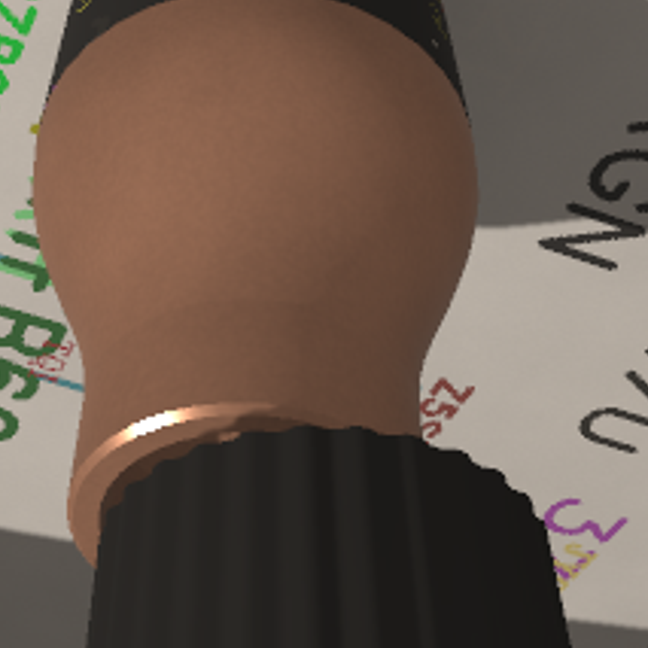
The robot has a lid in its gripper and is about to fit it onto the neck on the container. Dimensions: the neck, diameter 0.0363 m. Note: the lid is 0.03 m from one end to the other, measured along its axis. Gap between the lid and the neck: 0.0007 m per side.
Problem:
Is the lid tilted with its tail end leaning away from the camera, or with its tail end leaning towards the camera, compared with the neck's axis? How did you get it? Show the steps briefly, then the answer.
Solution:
If it were straight, the lid would be seen about 59° from end-on
It's seen about 62° from end-on
Its tail end leans 62 - 59 = 3° away from the camera, so its leading end points towards the camera
So: away
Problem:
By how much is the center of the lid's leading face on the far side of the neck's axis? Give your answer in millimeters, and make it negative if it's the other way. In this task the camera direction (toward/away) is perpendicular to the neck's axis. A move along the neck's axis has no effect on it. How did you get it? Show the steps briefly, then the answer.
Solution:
Leading end at [321, 558], neck at [248, 529]
Gap along the axis ≈ 3.1 mm
Pushed straight on, it lands at [320, 527]
Its miss has a component of 2.5 px towards the camera
Scale that way ≈ 6.12 px/mm
Offset = 2.5 / 6.12 = 0.4 mm
So: -0.4
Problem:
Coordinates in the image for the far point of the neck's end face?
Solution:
[252, 627]
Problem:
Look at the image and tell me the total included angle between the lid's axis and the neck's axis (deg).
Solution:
3°
